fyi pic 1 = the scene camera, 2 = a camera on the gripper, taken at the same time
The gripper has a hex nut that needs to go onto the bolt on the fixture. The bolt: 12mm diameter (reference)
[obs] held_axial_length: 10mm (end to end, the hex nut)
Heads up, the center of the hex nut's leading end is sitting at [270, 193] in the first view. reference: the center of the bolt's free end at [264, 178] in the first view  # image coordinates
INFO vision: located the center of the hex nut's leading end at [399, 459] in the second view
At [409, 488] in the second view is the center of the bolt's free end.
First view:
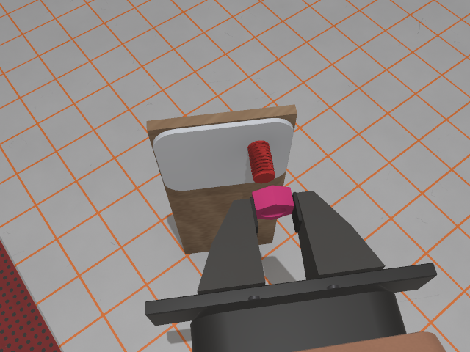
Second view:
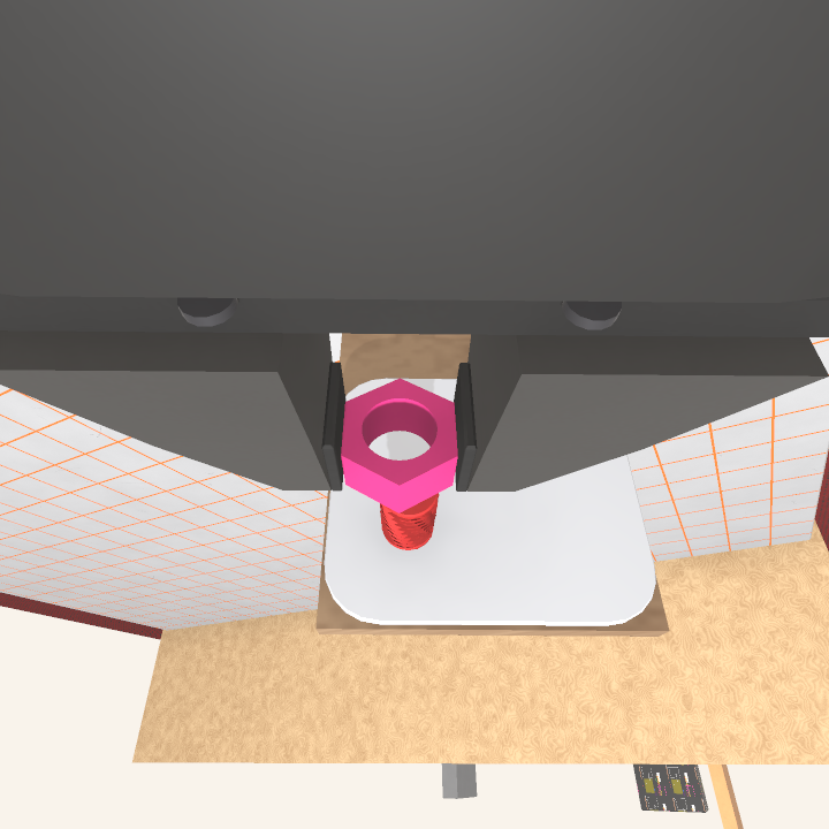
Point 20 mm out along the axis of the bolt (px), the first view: [270, 214]
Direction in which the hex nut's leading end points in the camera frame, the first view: [-0.13, -0.90, 0.42]
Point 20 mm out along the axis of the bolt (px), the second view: [411, 436]
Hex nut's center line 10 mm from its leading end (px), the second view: [399, 428]
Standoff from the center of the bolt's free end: 7.9 mm
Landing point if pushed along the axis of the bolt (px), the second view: [399, 478]
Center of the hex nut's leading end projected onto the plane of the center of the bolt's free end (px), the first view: [267, 180]
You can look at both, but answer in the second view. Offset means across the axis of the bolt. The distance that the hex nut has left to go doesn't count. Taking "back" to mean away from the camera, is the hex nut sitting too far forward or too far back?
too far back
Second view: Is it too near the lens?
No
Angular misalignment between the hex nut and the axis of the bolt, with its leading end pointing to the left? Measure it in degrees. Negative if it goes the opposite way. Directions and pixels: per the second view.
0.0
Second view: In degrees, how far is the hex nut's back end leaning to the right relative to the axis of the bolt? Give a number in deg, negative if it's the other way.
0.0
